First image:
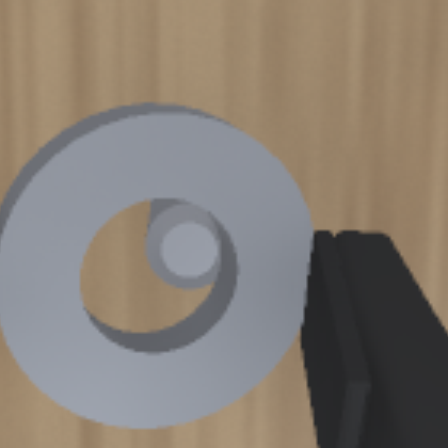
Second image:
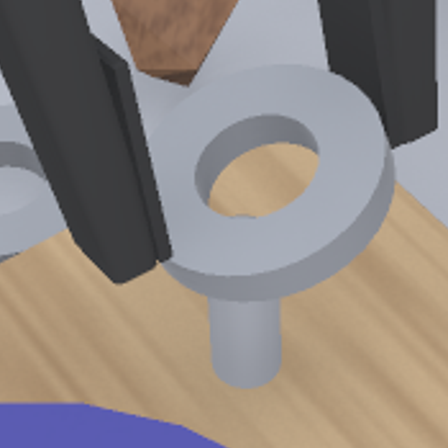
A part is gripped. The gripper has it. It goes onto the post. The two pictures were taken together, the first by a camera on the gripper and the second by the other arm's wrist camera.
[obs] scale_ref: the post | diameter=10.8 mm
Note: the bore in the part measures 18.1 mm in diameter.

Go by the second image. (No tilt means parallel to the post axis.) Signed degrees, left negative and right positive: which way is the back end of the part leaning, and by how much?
-15°

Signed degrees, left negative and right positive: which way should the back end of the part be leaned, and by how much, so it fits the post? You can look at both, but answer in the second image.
+15°

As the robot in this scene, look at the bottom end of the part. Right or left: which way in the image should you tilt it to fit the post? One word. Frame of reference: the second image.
left

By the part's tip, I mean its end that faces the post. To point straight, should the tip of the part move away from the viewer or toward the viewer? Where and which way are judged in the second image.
toward

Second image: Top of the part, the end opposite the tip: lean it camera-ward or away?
Away

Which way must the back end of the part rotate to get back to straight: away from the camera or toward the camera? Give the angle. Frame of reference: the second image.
Away from the camera, 5°

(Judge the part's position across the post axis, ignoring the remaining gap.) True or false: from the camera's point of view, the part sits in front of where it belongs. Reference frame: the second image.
False

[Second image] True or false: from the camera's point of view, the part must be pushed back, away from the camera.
False

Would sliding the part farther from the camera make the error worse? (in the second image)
Yes

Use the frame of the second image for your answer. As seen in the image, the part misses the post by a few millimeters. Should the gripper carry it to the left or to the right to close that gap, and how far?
To the left, 4.2 mm
